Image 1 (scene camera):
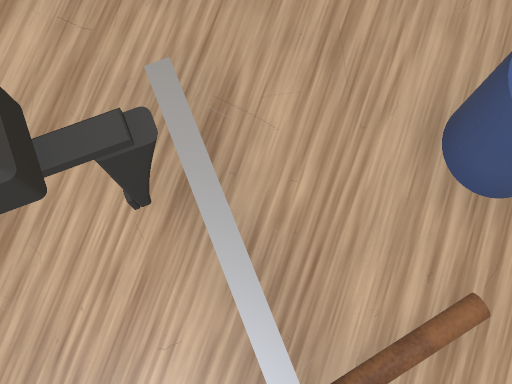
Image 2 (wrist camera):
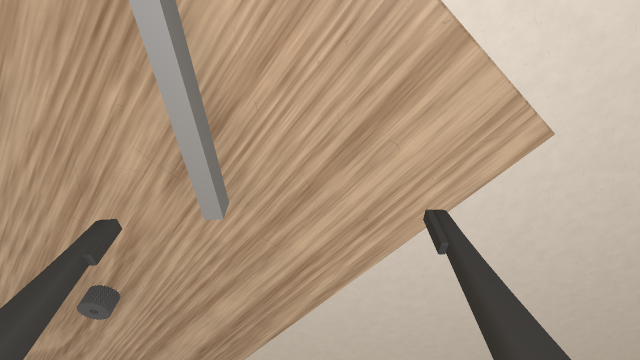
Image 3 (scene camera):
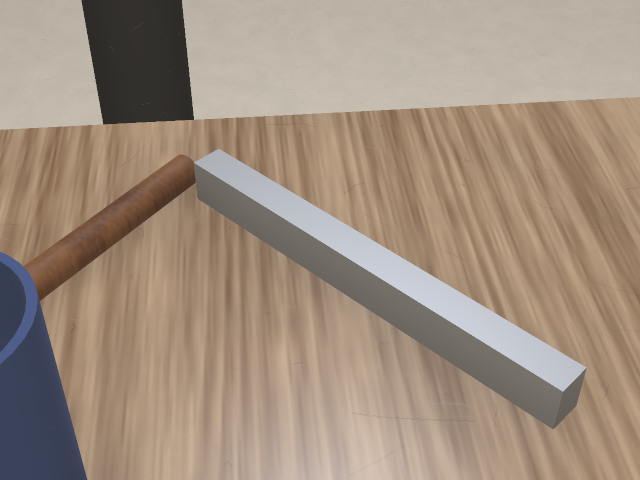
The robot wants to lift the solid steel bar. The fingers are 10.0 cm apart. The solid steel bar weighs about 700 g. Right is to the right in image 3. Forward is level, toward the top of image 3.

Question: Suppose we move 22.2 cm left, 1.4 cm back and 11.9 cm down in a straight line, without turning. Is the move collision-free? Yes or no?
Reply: Yes
